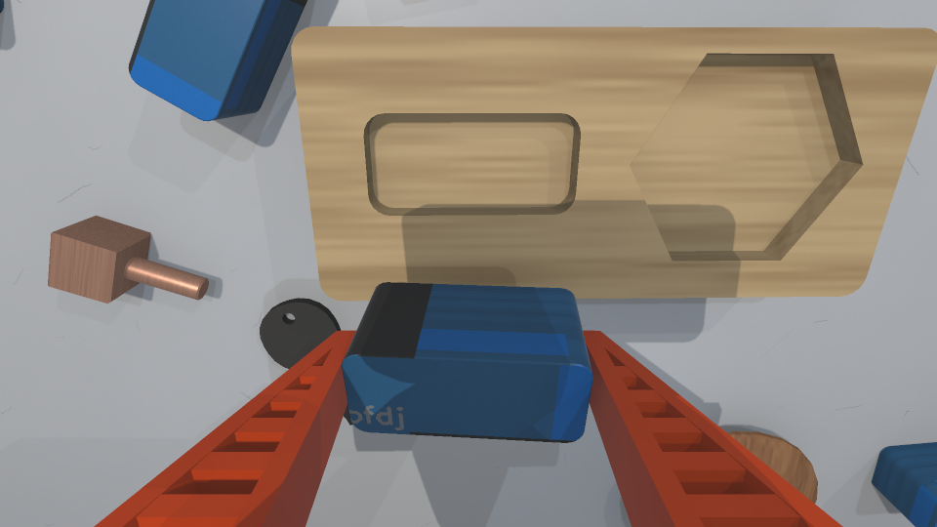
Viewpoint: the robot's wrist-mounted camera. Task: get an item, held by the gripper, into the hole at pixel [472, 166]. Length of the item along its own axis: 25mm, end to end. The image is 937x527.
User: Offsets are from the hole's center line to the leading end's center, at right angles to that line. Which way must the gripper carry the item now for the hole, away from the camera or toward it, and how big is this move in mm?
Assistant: Toward the camera, 34.2 mm.
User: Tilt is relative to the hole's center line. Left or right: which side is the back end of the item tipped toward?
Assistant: Left
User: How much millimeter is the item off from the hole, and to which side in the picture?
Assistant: 3.1 mm to the left
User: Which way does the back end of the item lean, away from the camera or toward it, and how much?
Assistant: Away from the camera, 8 degrees.
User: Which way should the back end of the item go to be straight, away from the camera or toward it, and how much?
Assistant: Toward the camera, 8 degrees.
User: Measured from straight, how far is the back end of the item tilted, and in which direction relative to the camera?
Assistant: 8°, away from the camera
